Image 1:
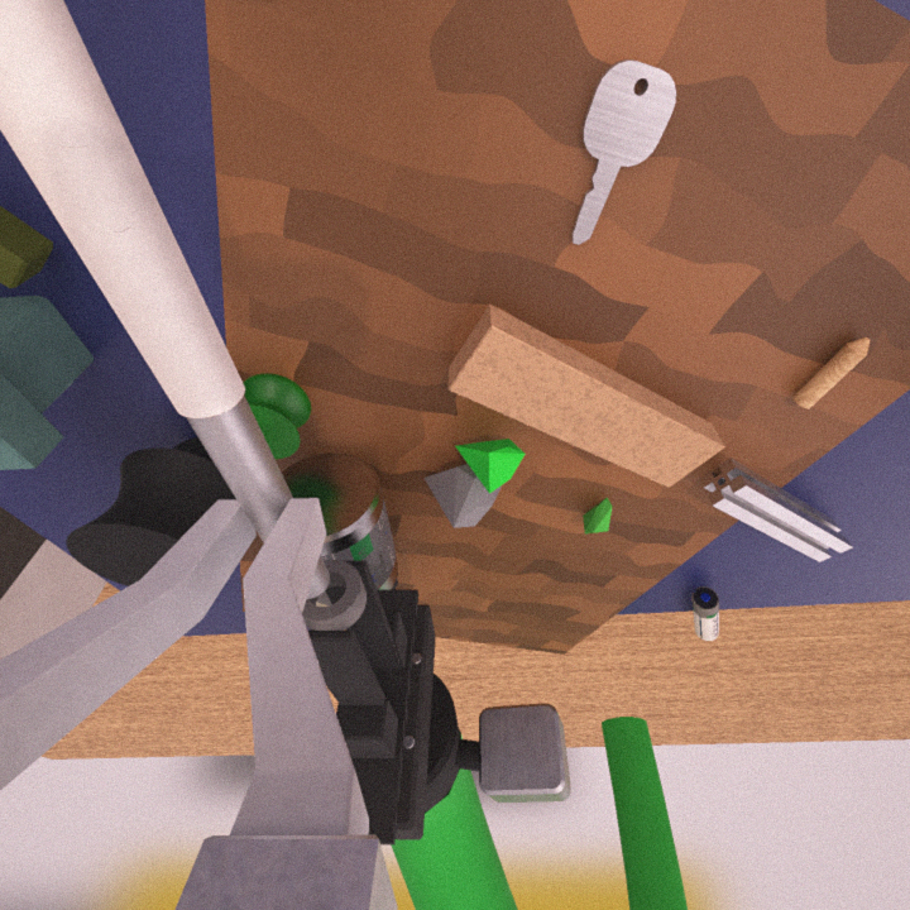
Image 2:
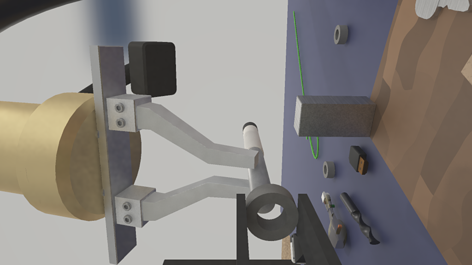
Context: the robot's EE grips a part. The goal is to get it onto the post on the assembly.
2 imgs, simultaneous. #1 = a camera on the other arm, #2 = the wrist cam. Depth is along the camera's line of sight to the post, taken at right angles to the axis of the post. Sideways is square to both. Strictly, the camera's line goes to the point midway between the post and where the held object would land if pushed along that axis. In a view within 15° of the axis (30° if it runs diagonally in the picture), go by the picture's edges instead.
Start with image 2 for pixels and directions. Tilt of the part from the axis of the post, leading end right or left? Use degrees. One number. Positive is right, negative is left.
0.0

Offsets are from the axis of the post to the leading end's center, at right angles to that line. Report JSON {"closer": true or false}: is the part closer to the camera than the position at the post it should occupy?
{"closer": true}

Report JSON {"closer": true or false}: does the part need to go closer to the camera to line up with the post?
{"closer": false}

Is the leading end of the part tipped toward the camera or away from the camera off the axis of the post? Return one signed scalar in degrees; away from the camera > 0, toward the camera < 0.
0.0

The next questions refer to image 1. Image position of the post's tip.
(311, 581)

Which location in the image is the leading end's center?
(327, 588)

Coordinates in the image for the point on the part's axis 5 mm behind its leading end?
(331, 597)

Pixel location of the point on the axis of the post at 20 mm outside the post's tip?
(329, 614)

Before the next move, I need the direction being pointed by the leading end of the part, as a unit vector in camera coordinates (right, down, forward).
[-0.04, -0.71, -0.71]

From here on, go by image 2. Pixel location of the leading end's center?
(269, 206)

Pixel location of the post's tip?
(263, 202)

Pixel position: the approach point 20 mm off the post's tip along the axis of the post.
(267, 228)

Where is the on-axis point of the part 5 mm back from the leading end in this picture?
(270, 212)

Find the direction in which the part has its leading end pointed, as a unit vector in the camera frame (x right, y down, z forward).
[0.00, -0.25, 0.97]

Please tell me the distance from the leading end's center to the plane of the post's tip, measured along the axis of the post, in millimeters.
7

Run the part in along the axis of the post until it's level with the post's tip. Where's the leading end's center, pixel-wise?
(267, 198)

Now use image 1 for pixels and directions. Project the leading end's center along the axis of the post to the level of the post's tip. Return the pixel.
(320, 575)
